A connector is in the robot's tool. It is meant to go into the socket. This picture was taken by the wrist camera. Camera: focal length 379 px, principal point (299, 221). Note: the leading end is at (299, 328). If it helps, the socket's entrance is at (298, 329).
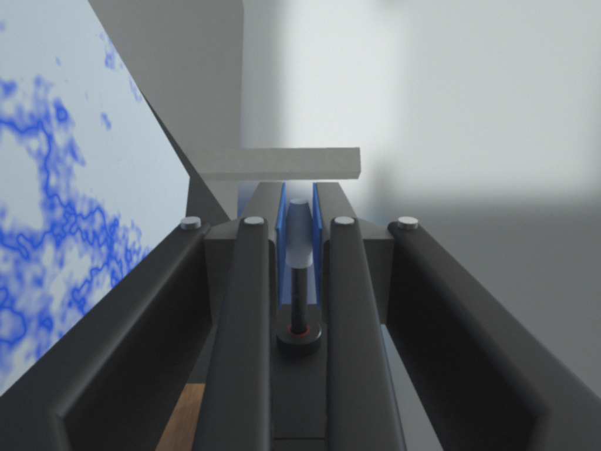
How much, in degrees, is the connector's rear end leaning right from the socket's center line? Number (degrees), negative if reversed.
1
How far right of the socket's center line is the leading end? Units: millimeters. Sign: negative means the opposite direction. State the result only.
0.2
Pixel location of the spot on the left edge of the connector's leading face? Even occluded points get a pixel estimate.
(293, 328)
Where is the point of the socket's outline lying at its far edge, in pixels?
(298, 323)
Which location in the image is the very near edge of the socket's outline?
(298, 334)
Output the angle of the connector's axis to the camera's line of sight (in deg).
53
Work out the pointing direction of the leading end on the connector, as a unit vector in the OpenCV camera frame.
[0.00, 0.93, 0.37]
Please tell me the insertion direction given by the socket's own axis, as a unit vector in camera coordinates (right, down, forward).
[0.01, 0.93, 0.37]
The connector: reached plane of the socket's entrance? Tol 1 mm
Yes
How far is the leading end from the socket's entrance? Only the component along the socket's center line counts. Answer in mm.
0.2 mm
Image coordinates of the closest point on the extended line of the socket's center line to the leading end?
(298, 328)
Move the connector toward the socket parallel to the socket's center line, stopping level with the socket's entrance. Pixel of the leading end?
(299, 329)
